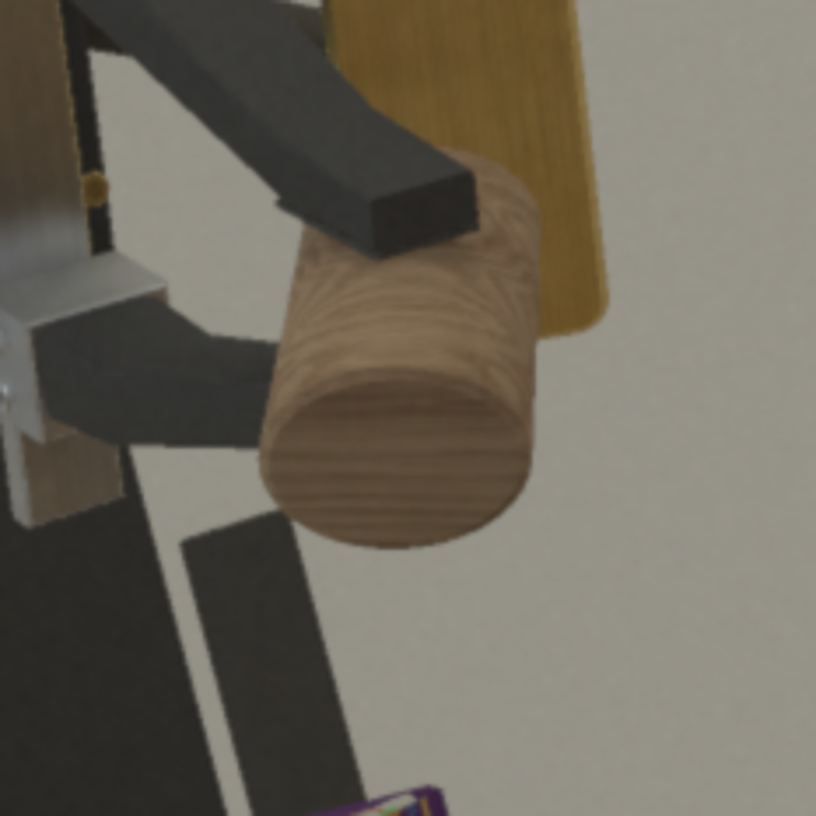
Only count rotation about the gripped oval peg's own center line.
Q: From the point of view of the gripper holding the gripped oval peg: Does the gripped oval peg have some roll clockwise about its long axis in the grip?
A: no
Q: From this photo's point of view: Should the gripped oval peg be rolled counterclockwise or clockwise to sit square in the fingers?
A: counterclockwise
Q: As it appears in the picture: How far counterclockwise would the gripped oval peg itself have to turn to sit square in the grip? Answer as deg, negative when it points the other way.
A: 7
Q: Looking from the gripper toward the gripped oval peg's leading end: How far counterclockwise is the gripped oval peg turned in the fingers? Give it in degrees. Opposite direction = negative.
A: 7
